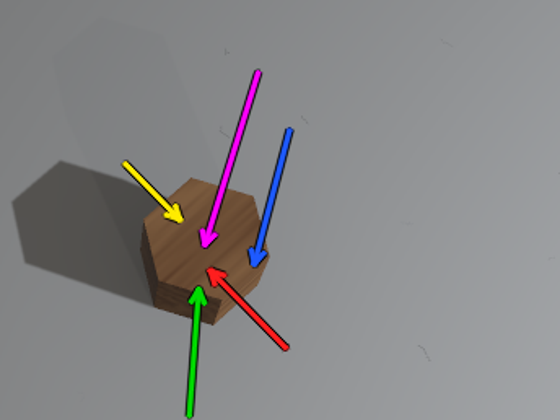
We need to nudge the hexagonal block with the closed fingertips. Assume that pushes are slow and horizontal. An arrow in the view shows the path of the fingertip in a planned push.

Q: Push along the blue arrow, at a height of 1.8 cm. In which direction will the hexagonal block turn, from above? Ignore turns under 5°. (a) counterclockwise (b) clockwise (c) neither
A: b
